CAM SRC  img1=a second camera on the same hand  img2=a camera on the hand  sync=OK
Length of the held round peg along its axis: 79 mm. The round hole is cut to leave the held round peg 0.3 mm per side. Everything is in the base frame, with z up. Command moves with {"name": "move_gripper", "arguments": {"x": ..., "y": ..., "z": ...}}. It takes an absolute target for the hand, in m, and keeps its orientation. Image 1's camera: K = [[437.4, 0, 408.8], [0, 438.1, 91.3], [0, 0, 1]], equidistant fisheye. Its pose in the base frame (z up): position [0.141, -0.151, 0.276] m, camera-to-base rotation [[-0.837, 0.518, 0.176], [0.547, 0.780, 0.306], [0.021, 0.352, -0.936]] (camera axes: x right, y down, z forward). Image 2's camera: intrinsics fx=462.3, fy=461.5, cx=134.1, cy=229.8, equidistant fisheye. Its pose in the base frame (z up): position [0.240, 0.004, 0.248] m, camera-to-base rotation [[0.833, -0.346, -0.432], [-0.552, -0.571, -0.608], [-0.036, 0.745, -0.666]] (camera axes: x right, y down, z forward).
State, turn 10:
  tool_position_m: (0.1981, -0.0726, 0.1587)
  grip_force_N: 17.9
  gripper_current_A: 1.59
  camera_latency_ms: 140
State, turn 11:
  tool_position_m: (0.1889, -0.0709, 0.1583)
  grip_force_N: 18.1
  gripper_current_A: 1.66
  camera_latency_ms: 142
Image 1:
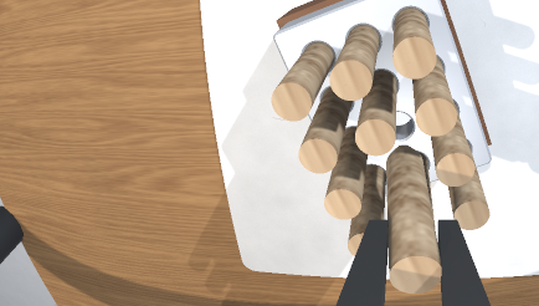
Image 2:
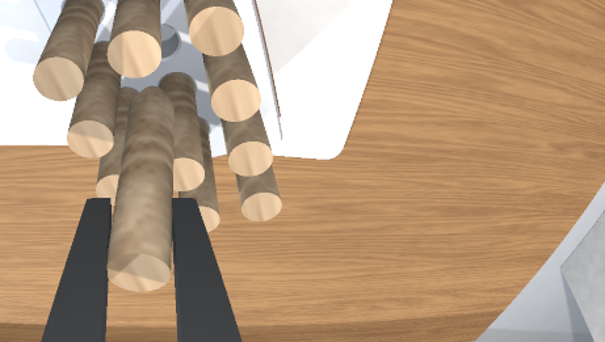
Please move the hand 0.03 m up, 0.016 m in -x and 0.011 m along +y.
{"name": "move_gripper", "arguments": {"x": 0.1729, "y": -0.0599, "z": 0.1883}}
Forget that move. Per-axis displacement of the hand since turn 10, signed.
(-0.0092, 0.0017, -0.0004)
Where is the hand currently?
(0.1889, -0.0709, 0.1583)
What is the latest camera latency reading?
142 ms
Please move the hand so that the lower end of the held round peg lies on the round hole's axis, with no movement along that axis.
{"name": "move_gripper", "arguments": {"x": 0.1936, "y": -0.0686, "z": 0.1583}}
